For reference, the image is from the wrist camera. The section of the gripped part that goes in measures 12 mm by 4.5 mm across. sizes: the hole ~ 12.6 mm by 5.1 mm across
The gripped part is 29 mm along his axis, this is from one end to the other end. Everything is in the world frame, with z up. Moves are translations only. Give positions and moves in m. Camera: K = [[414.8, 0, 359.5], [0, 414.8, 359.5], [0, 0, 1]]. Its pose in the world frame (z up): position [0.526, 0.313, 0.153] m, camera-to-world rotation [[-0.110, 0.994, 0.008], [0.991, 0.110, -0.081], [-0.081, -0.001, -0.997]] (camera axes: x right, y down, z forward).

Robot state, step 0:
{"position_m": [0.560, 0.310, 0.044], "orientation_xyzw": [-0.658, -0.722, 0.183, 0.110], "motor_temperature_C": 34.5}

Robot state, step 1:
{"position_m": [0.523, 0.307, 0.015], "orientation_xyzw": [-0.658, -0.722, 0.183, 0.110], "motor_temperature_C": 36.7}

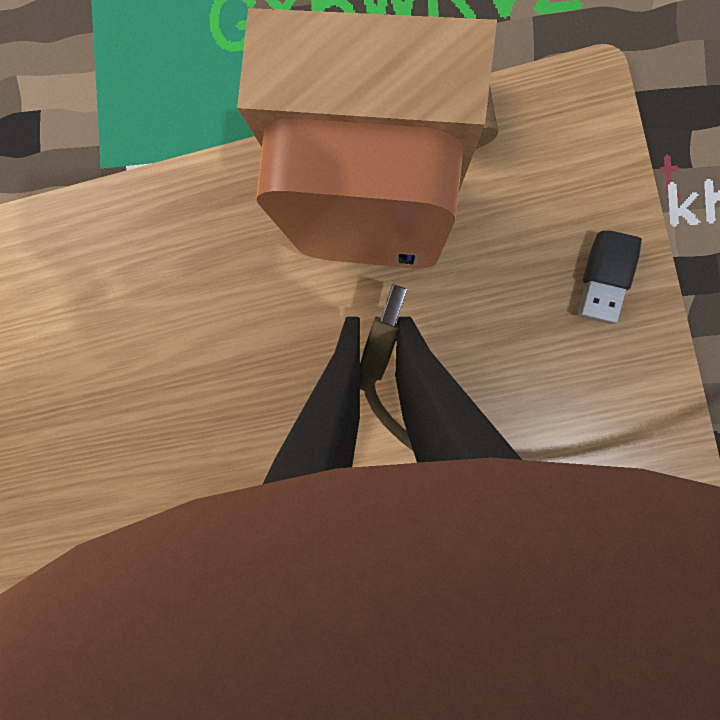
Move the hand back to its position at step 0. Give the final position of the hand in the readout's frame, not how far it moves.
[0.560, 0.310, 0.044]

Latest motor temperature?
36.7 C

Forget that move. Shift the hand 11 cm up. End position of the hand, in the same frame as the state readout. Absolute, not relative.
[0.523, 0.307, 0.125]
